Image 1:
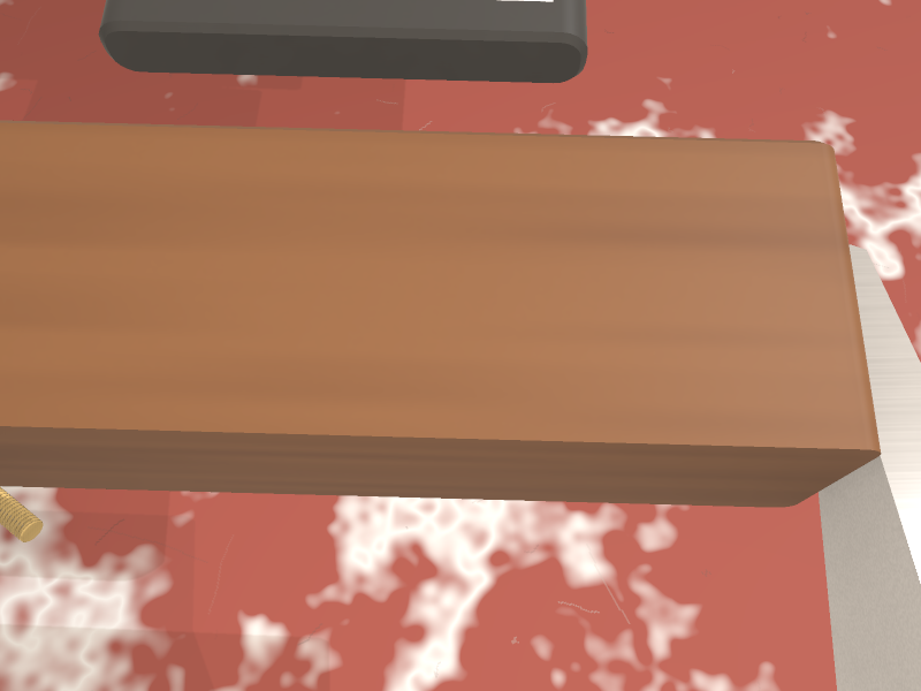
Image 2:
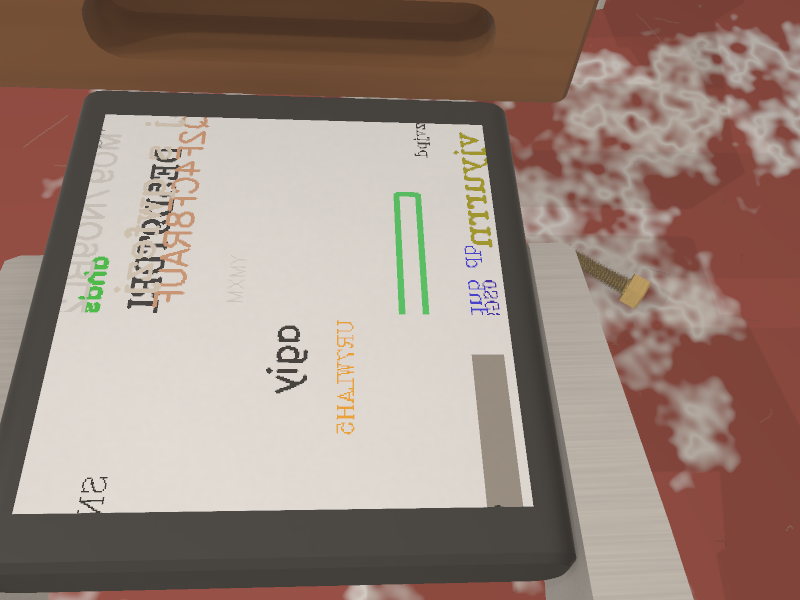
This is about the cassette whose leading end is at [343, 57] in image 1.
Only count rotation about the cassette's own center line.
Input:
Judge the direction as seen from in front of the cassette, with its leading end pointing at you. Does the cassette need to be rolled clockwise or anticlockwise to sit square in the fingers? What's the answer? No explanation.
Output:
Clockwise
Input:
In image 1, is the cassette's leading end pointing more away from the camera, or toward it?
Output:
Toward
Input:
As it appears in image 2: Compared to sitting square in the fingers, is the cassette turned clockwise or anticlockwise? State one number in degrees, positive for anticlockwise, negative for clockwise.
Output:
-4
